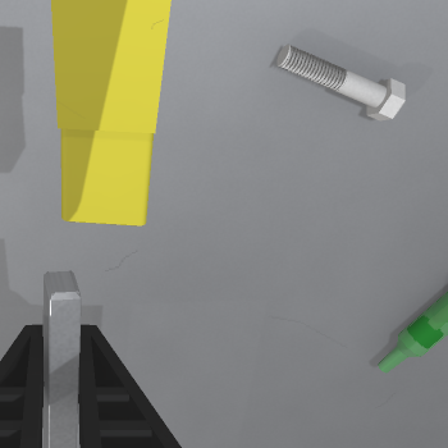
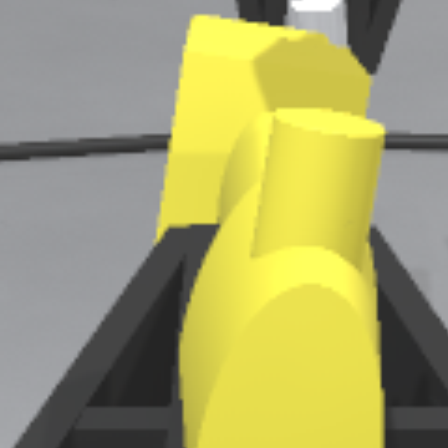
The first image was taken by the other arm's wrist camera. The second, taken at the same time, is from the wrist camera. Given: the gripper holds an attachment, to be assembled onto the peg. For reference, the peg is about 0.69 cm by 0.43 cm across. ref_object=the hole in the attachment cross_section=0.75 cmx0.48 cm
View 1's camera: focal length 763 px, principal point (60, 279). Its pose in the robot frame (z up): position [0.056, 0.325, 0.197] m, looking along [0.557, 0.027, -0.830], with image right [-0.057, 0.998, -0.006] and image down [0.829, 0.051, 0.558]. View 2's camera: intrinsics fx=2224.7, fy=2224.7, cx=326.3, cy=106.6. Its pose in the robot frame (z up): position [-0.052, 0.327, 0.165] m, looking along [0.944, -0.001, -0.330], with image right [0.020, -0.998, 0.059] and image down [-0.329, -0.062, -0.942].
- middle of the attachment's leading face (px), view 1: (106, 193)
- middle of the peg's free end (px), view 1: (62, 281)
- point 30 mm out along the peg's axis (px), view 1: (66, 54)
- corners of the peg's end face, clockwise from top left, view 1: (46, 271), (71, 269), (78, 292), (51, 294)
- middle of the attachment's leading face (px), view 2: (247, 109)
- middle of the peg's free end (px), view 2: (320, 42)
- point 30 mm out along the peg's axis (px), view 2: (327, 211)
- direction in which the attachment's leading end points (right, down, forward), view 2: [-0.05, -0.18, 0.98]
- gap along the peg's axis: 12.6 mm
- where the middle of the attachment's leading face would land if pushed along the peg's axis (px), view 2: (249, 45)
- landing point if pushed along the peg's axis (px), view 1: (102, 280)
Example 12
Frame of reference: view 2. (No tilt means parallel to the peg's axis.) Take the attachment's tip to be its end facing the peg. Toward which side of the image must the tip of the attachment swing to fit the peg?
Right
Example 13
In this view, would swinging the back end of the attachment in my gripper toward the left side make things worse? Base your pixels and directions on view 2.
No
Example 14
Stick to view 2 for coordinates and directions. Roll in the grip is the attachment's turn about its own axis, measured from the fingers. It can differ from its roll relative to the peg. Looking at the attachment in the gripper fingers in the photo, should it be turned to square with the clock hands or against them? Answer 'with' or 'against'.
against
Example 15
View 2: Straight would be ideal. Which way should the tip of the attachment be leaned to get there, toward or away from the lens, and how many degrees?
Toward the lens, 12.8°
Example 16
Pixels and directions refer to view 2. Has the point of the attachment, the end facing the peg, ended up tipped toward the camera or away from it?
Away from it
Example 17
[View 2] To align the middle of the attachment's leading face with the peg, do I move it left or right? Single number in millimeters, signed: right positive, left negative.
5.5
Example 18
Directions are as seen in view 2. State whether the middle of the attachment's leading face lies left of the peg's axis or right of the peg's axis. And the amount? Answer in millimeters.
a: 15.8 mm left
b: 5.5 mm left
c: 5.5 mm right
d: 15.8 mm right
b
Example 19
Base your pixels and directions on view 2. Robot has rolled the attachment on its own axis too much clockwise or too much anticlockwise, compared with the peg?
clockwise
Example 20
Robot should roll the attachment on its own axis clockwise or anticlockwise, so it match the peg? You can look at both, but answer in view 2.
anticlockwise
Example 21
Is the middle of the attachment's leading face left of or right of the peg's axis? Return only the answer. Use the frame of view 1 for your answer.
right
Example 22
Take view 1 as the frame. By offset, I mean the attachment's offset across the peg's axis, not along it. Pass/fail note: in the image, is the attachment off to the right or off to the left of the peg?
Off to the right
